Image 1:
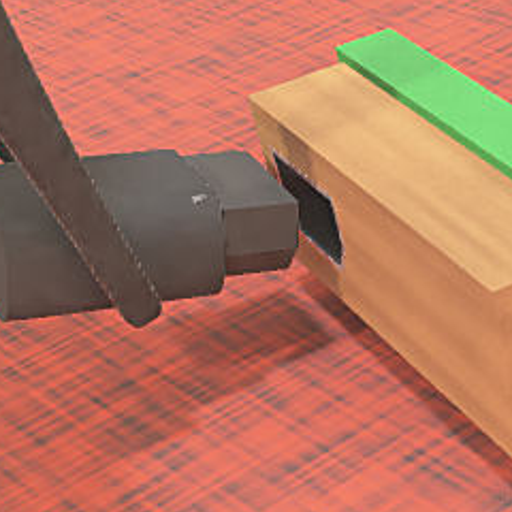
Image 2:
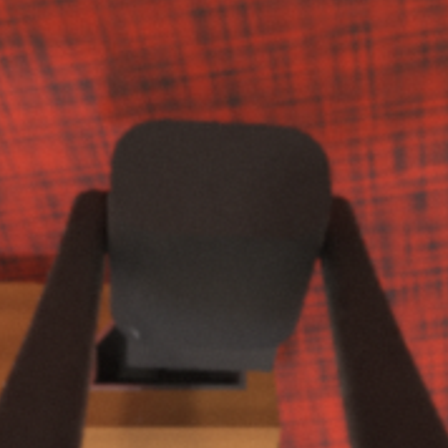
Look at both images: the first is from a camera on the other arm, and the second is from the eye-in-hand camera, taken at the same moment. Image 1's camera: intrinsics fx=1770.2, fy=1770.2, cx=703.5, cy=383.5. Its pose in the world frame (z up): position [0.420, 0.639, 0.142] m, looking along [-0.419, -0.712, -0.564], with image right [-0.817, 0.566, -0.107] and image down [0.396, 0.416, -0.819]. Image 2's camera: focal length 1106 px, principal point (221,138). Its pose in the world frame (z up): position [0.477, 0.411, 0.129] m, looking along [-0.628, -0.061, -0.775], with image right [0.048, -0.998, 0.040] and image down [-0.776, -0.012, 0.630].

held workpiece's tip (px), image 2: (200,332)
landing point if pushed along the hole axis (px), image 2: (199,351)
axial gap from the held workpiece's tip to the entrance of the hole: 4.3 mm
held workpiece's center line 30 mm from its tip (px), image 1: (67,234)
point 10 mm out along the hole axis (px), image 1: (248,237)
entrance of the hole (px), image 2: (167,351)
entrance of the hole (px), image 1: (311,212)
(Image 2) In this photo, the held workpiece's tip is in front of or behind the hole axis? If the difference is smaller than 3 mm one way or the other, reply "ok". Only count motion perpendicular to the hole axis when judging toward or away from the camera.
ok
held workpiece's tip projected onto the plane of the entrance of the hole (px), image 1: (298,202)
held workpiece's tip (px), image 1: (272,212)
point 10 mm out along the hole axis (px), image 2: (169,306)
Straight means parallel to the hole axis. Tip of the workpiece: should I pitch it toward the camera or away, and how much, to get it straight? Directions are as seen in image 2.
Toward, 15.3°
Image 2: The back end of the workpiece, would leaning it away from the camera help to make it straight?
Yes
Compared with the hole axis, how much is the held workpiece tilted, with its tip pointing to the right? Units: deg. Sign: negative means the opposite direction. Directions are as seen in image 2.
-1.5
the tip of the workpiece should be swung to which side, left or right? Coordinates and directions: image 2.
right
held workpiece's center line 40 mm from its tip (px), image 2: (220,183)
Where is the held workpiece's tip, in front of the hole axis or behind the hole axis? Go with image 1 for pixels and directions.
behind
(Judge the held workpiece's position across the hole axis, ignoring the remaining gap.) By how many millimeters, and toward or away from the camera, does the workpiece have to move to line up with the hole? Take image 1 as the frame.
4.3 mm toward the camera.
